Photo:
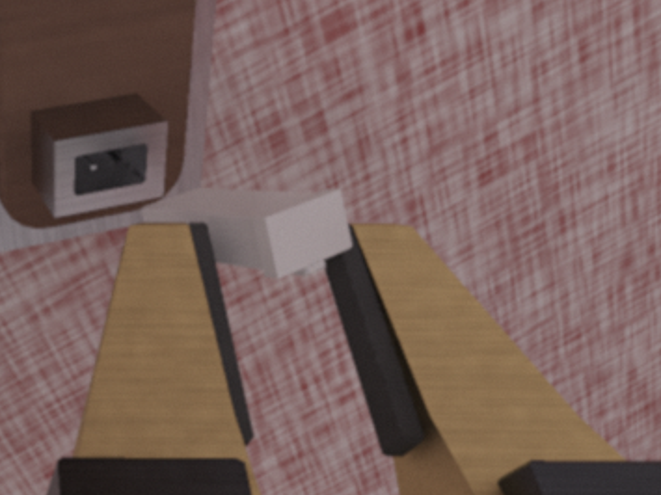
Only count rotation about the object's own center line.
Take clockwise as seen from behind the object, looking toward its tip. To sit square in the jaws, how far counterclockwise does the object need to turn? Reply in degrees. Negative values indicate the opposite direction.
-14

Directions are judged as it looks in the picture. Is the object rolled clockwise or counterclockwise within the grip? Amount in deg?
14° counterclockwise

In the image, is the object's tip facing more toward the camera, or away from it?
away

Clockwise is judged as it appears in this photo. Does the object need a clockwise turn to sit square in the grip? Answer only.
yes
